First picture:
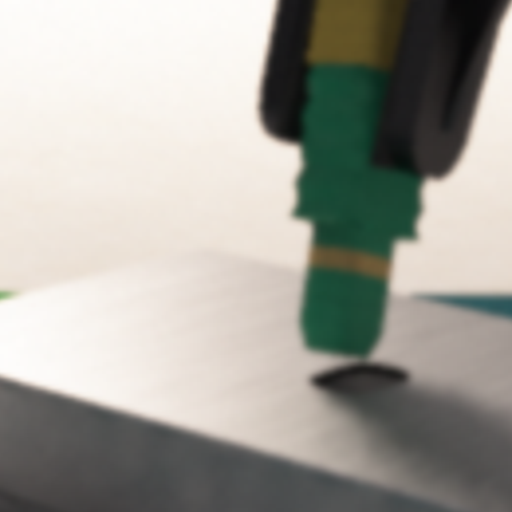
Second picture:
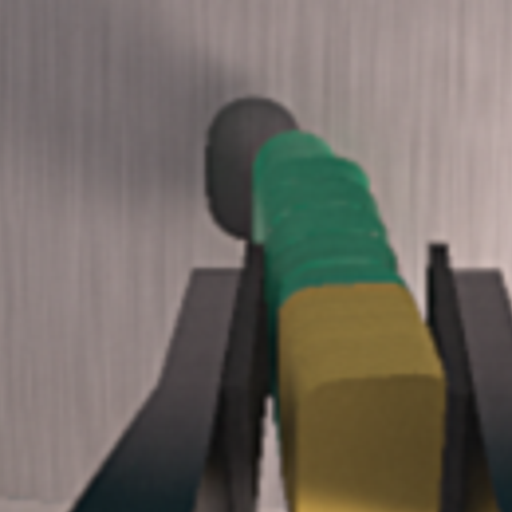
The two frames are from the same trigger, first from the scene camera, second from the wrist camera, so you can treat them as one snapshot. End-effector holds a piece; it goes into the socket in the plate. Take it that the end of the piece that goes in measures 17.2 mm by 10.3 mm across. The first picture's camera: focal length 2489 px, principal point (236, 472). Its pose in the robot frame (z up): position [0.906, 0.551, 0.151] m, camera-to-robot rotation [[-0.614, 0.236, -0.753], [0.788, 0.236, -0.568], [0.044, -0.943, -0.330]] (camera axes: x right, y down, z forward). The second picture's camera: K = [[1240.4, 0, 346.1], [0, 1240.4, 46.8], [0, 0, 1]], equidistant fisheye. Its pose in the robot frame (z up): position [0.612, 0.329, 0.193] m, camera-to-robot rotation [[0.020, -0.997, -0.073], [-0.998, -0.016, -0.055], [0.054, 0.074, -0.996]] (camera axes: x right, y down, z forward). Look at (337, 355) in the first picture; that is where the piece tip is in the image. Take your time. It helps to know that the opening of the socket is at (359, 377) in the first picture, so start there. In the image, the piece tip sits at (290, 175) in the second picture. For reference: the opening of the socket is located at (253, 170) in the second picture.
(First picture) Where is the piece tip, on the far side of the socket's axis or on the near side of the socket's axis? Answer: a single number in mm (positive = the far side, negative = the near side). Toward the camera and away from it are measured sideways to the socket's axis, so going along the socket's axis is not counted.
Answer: 2.8

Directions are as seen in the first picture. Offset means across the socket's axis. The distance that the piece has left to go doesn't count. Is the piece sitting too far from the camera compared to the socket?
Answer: Yes

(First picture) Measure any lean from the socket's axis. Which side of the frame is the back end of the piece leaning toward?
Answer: Right

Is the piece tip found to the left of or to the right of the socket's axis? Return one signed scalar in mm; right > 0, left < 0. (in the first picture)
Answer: -3.9

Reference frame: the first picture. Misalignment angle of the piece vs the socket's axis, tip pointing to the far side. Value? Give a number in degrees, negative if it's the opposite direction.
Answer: -19

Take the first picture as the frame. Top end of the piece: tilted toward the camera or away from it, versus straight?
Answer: Away
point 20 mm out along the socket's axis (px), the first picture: (367, 258)
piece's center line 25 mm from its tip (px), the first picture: (358, 204)
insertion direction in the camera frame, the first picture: [-0.04, 0.94, 0.33]
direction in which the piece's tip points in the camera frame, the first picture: [-0.14, 0.99, 0.02]
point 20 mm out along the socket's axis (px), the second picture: (250, 199)
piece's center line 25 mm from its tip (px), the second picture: (316, 279)
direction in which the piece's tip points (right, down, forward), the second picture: [-0.16, -0.38, 0.91]
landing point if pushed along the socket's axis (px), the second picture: (290, 171)
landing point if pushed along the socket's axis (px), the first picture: (336, 371)

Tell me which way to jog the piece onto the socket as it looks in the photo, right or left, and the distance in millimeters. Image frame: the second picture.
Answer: Left, 4.8 millimeters

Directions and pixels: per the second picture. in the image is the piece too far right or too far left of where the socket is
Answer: too far right

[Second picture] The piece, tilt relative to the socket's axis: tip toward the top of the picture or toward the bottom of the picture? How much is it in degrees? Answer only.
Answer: 18° up
